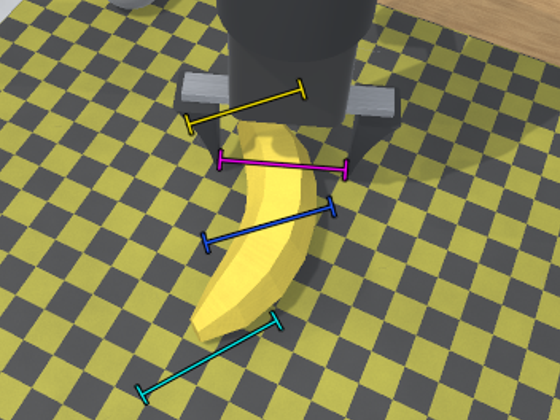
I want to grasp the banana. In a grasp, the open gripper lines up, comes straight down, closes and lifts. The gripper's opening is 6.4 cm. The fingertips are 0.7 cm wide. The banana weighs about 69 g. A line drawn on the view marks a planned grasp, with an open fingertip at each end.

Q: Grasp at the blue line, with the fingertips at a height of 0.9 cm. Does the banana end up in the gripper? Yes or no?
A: Yes
